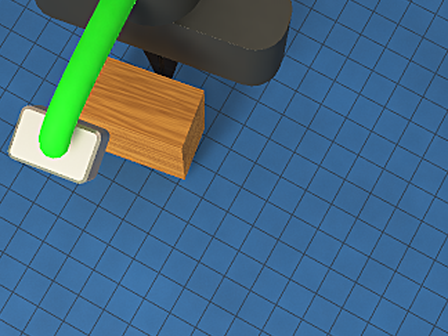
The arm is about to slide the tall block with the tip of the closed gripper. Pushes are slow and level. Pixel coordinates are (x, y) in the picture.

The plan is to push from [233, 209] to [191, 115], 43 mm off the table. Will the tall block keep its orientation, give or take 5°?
No.
